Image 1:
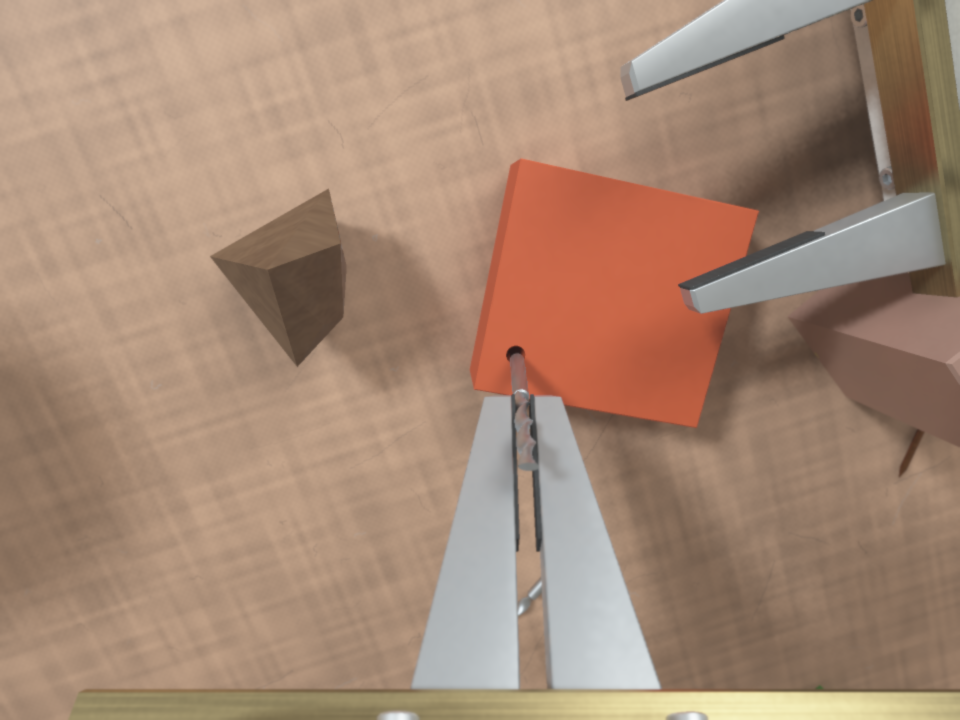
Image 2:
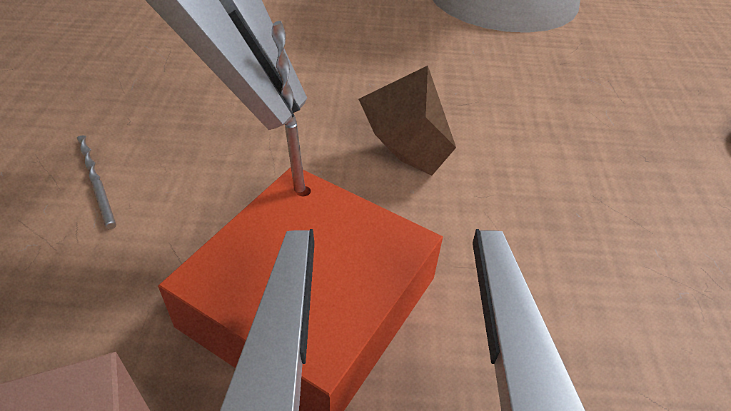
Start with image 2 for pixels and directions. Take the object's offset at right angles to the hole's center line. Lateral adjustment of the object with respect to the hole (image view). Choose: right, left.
Right
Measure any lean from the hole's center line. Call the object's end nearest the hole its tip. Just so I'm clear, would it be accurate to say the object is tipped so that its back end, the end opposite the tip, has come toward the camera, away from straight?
No
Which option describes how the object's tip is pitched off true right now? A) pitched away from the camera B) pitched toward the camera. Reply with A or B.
B
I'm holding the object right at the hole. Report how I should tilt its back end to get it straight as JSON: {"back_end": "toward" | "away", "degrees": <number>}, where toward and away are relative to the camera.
{"back_end": "toward", "degrees": 7}
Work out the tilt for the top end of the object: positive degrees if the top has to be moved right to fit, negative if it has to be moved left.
+3°
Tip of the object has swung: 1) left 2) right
2
